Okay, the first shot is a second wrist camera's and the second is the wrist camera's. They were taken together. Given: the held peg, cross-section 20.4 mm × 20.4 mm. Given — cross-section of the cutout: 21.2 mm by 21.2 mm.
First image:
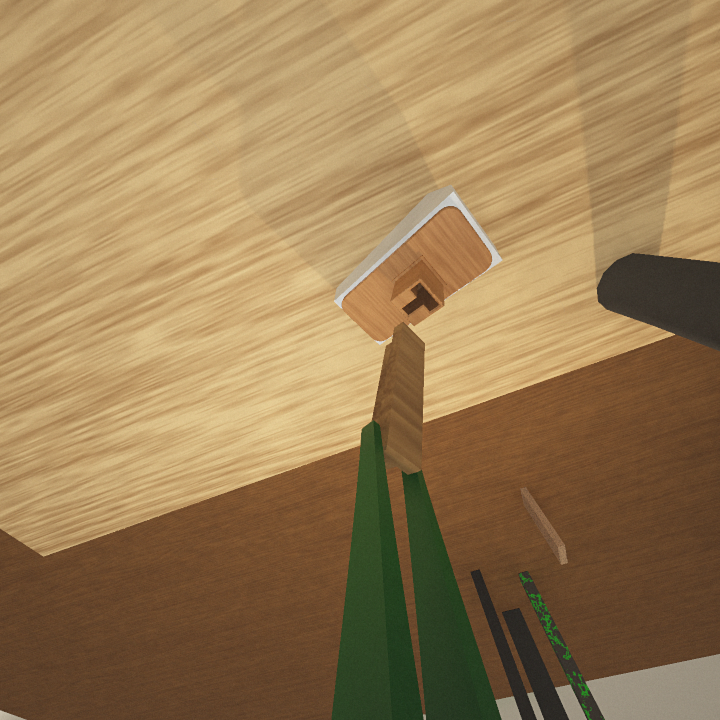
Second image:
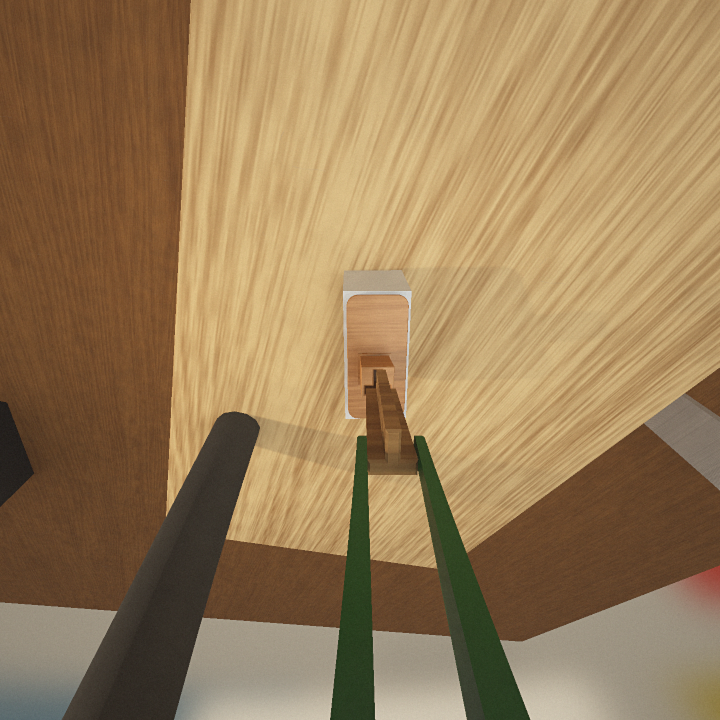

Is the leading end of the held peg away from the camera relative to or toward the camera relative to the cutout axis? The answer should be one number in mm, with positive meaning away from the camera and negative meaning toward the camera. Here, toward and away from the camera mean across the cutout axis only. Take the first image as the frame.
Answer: 9
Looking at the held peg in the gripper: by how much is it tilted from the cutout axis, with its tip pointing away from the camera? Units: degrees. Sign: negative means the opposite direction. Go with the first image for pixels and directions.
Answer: -3
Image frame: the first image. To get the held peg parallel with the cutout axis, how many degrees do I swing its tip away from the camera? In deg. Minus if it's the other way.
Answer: 3
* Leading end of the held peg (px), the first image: (401, 339)
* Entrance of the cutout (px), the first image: (416, 303)
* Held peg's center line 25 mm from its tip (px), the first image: (397, 366)
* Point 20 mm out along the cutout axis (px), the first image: (415, 318)
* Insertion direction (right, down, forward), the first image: [0.20, -0.62, 0.76]
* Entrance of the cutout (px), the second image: (377, 382)
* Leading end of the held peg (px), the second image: (380, 383)
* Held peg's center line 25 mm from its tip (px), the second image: (383, 397)
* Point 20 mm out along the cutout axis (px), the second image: (380, 392)
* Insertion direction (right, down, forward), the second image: [-0.03, -0.27, 0.96]
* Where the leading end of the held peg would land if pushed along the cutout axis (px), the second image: (376, 369)
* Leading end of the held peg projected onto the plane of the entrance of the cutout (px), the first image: (405, 314)
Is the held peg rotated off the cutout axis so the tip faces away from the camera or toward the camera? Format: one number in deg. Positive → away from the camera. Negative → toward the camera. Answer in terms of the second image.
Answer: 2
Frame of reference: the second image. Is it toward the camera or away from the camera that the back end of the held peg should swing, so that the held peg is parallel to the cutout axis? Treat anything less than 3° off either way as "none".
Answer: none
